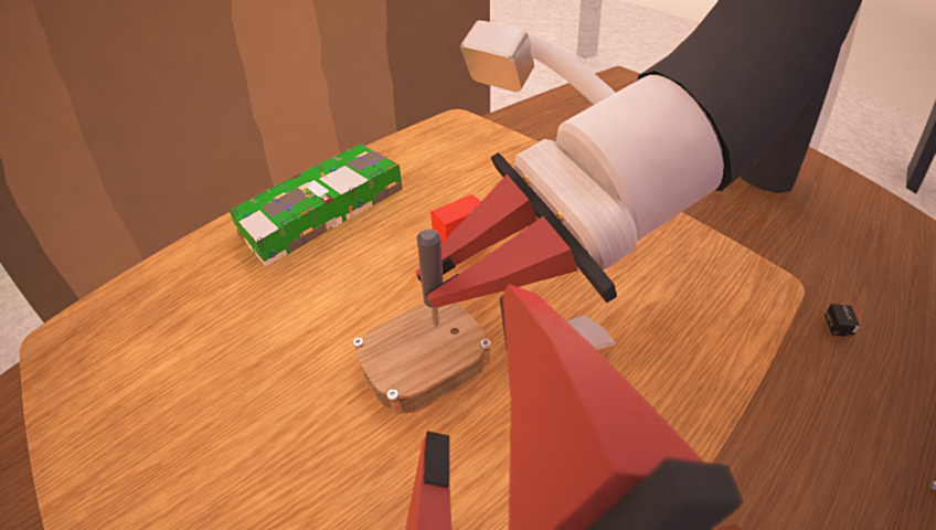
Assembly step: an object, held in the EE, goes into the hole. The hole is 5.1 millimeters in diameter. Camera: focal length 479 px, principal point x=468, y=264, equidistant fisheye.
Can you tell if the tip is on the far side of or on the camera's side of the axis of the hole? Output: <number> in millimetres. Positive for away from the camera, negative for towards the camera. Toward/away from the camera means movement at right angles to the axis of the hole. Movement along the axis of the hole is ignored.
-3.0
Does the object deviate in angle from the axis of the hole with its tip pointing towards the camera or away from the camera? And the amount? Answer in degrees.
Away, 4.3°
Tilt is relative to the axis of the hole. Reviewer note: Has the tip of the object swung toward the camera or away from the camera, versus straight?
The tip has swung 4.3° away from the camera.
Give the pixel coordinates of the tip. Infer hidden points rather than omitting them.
x=436, y=327
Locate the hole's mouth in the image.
x=454, y=331
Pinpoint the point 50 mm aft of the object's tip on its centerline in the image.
x=430, y=266
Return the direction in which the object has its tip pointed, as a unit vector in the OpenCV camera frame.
[0.00, 0.68, 0.73]
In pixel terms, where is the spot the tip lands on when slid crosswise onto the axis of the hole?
x=454, y=321
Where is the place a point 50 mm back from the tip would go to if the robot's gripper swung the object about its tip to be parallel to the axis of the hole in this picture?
x=428, y=261
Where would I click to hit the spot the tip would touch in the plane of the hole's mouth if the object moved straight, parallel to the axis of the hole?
x=437, y=336
